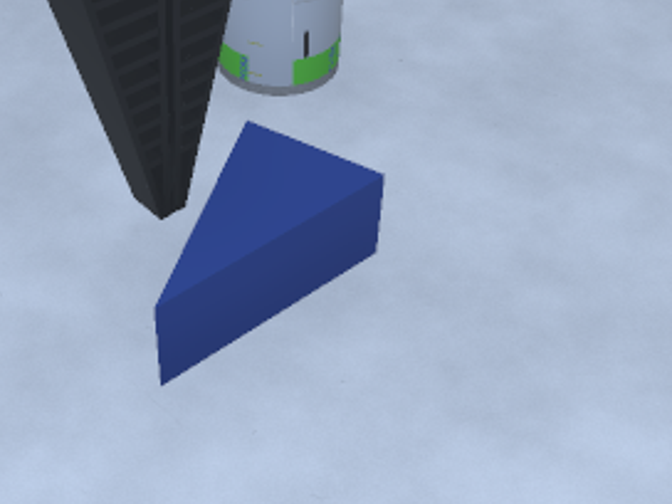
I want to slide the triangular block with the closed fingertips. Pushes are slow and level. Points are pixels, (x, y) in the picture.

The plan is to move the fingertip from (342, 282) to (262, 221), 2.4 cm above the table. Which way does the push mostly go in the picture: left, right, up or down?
left

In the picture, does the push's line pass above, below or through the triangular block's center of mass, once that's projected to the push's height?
Through it

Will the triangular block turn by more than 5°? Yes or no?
No
